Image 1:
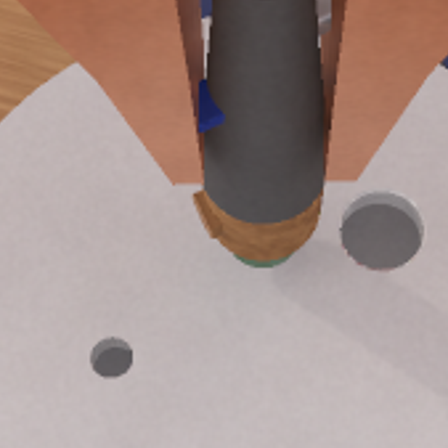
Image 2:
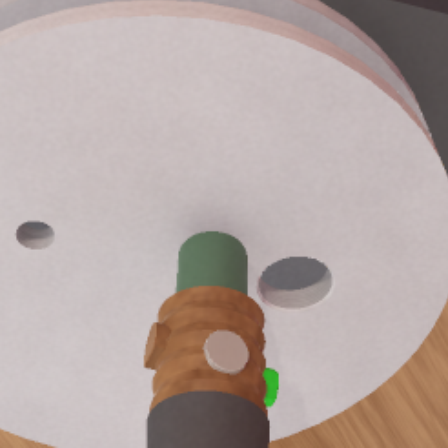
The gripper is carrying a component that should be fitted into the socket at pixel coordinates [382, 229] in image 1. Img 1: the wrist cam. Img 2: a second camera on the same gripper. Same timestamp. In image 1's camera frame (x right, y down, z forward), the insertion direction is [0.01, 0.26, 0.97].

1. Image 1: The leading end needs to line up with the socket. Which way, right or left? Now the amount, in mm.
right, 13.5 mm
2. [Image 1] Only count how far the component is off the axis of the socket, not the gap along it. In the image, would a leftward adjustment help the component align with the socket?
No
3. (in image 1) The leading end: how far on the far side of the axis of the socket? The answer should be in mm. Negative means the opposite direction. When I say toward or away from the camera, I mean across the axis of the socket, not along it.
-2.7
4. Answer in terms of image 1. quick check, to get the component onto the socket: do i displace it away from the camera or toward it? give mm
away from the camera, 2.7 mm
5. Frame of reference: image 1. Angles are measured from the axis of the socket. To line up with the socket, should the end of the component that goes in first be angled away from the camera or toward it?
toward
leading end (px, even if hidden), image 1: [262, 233]
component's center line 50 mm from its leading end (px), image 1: [264, 24]
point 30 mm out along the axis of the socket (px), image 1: [408, 96]
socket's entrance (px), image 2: [295, 285]
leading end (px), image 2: [212, 253]
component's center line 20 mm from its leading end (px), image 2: [208, 405]
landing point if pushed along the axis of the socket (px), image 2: [212, 240]
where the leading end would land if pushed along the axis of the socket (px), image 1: [262, 241]
